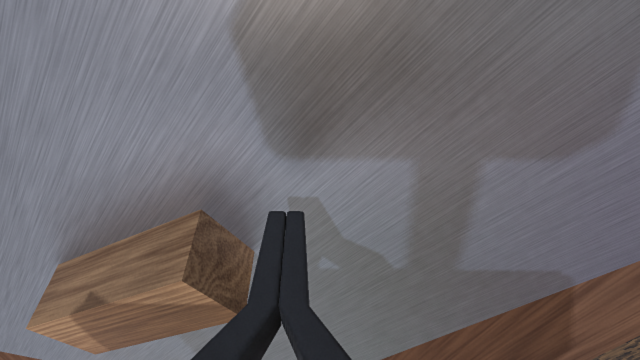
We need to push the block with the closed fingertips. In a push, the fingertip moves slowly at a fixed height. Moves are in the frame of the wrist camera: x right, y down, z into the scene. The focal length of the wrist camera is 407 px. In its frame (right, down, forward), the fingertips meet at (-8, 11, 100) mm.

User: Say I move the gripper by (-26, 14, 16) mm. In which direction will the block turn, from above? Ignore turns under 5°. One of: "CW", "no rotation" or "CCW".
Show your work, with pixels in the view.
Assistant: The push goes from (287, 225) to (200, 267).
In the view, it goes mostly left.
The center of mass is at (142, 289). Projected to the push's height, it's at (141, 294).
The push's line passes through the center of mass.
Pushing left, through the center of mass, slides it with almost no turn.
Answer: no rotation

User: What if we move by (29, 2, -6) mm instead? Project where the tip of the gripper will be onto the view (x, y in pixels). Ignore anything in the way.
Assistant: (410, 238)

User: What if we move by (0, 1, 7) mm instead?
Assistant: (289, 228)

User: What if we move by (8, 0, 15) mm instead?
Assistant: (319, 221)
